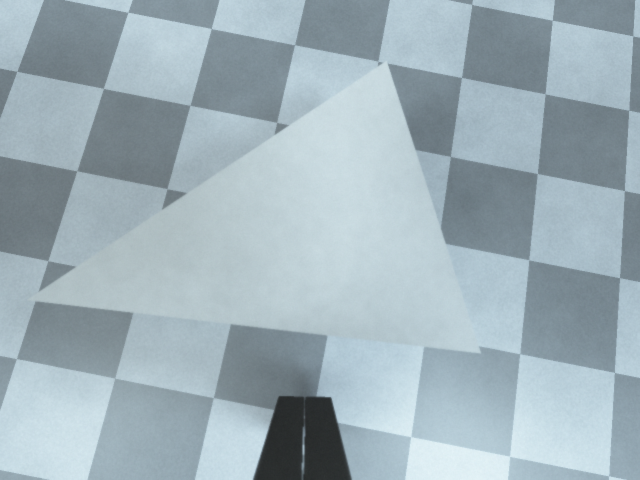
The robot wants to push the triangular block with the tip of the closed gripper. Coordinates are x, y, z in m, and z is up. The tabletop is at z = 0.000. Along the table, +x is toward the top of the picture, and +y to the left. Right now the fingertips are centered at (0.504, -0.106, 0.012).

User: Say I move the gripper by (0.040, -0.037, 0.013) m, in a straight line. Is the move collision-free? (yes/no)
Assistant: no

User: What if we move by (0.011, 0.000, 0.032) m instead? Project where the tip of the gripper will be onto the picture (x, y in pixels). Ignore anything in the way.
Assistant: (303, 414)
